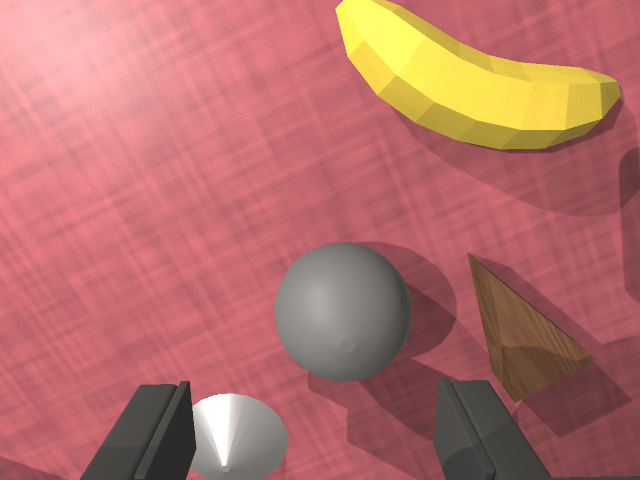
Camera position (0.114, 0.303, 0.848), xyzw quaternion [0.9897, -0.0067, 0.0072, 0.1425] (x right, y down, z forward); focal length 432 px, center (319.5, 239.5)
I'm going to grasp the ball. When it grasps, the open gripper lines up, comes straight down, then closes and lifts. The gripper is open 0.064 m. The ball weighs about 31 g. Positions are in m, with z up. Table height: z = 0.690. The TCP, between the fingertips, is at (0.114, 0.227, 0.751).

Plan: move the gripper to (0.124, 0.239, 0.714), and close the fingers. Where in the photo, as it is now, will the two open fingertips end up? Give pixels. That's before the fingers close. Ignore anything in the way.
(249, 310) and (437, 308)

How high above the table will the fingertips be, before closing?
0.024 m

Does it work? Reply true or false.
true
